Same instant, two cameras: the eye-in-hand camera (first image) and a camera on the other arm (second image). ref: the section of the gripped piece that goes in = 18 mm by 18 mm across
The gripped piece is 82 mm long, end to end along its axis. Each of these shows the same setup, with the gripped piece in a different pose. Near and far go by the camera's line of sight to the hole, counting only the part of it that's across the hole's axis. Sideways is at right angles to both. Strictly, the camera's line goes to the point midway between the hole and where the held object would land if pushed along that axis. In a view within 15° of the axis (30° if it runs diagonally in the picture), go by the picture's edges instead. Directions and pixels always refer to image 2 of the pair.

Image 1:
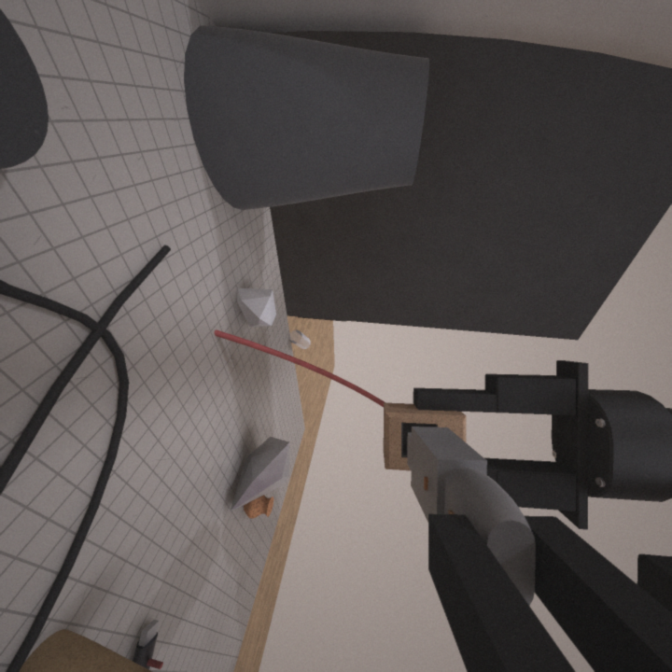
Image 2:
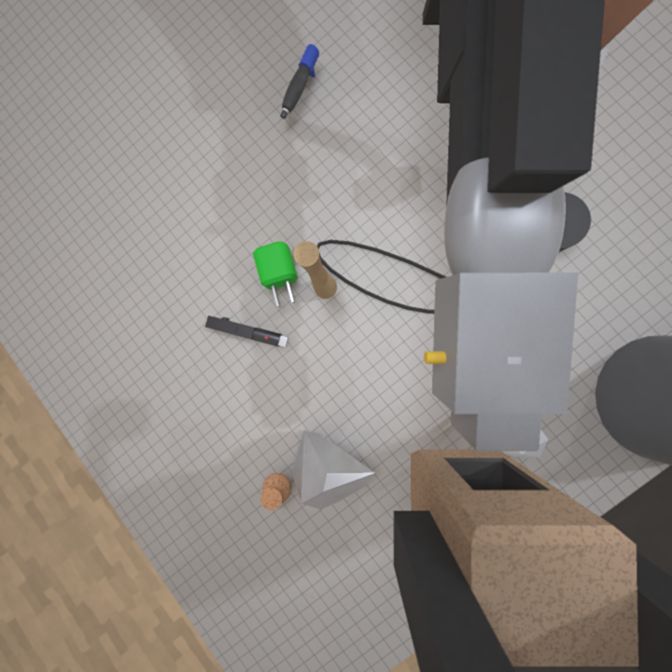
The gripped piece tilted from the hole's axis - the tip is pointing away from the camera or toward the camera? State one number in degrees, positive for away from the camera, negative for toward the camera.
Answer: 6

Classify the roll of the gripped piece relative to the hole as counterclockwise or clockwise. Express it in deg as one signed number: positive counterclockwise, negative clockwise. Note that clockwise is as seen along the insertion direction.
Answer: -1

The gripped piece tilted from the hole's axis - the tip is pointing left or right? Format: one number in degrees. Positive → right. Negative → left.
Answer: -3

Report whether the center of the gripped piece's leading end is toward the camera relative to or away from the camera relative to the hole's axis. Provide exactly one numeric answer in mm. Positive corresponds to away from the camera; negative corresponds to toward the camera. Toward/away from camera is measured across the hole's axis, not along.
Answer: -0.1

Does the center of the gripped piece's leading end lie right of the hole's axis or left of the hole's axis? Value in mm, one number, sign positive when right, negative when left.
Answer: 0.1
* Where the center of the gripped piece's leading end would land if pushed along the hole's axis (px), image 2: x=490, y=472
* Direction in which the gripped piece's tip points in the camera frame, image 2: [0.00, 1.00, 0.09]
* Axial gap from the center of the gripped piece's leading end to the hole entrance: 10.9 mm

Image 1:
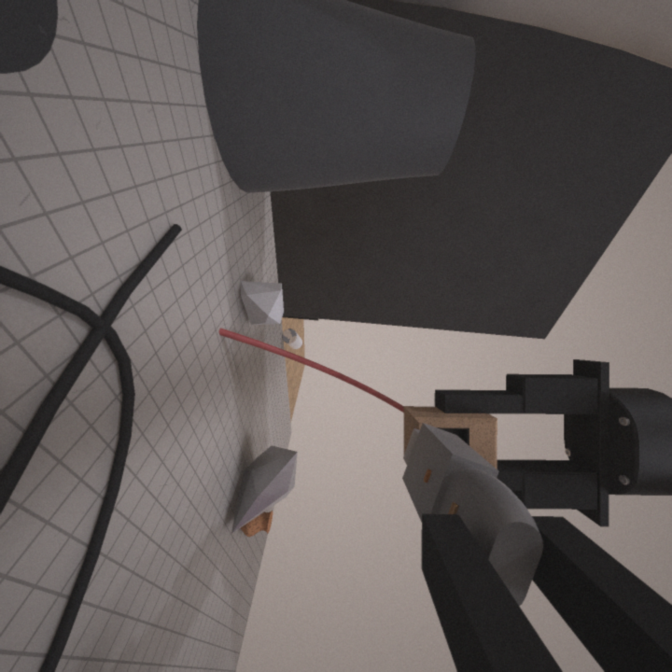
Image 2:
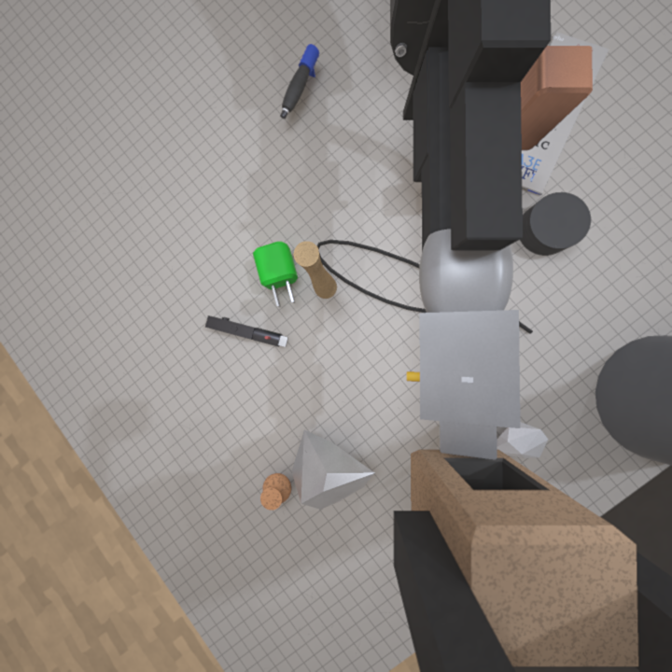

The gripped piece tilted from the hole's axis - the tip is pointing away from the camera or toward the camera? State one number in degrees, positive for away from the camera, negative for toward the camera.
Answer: 0

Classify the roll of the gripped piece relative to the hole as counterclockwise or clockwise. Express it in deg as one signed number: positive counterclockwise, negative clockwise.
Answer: -20

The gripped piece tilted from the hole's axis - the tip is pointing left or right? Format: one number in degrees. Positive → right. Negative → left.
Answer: 0

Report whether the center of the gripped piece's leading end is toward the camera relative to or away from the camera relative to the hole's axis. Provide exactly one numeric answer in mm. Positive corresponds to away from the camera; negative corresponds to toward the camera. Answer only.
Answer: 14.4

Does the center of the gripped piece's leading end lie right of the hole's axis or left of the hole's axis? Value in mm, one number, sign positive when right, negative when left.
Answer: -7.8
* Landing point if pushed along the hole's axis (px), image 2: x=464, y=451
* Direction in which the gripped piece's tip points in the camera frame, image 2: [0.00, 1.00, -0.02]
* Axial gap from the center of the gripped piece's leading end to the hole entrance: 1.6 mm
